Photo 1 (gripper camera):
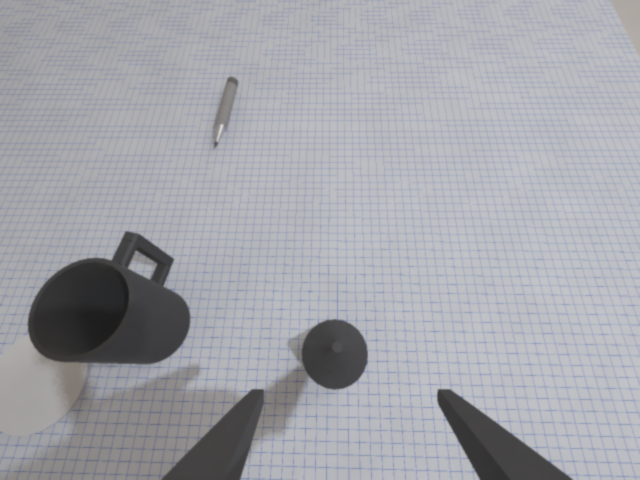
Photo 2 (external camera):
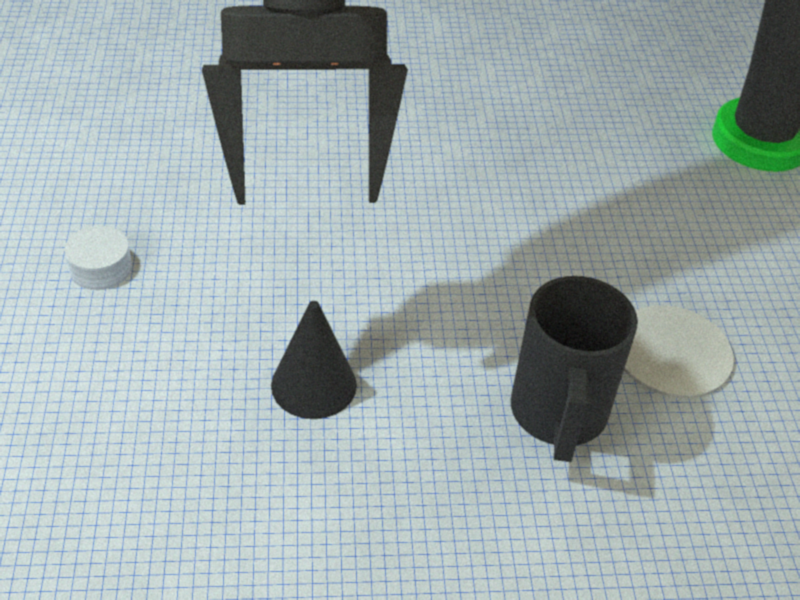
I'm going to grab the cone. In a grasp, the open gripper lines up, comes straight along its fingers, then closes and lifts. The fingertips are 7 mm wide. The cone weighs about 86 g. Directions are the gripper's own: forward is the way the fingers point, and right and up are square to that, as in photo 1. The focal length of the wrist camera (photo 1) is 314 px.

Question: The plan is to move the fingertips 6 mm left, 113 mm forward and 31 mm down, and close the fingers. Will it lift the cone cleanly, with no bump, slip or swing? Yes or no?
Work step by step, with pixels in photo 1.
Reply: Open fingertips: (284, 357) and (380, 357)
Their height above the table: 37 mm
Way in: clear.
The fingers overlap it by 22 mm from their tips.
Width at the pads: 35 mm
Once gripped, the pads press on it about 20° from head-on.
Weight: about 86 g
Center of mass: (335, 351)
The pads can hold that.
Answer: Yes
